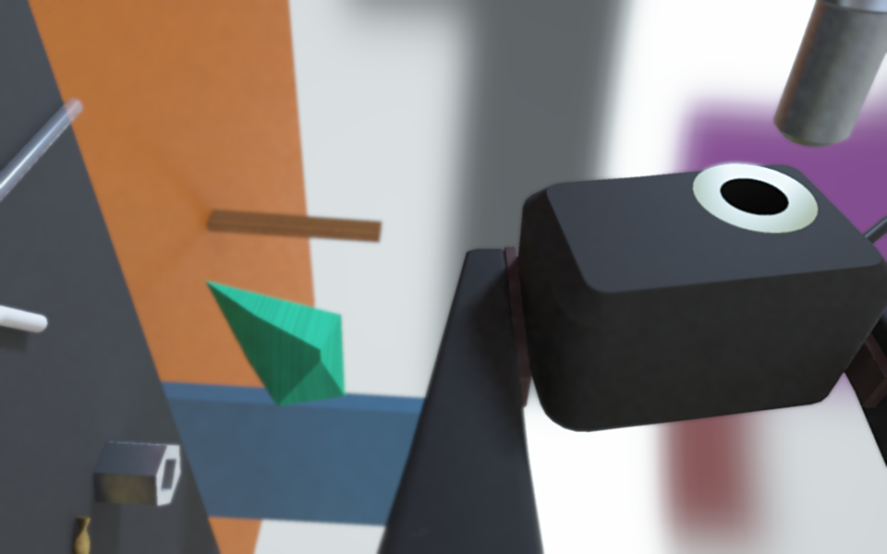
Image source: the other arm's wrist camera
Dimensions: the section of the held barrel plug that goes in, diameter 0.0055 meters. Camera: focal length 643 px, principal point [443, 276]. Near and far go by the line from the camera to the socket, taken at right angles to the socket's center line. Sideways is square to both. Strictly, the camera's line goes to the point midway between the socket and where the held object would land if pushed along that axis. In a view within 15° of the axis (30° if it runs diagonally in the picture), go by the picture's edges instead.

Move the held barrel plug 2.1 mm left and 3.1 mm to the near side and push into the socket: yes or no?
No. That move goes the wrong way. Move the held barrel plug 2.1 mm left and 3.1 mm to the far side. Then guide it straight in.
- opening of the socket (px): [753, 196]
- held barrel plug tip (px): [807, 135]
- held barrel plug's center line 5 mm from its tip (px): [831, 73]
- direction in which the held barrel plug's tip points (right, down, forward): [0.01, 0.76, 0.65]
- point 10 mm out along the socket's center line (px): [793, 95]
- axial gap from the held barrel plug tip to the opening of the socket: 8.5 mm
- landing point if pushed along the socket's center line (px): [770, 221]
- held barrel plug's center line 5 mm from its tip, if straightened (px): [833, 74]
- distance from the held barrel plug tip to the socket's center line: 3.7 mm
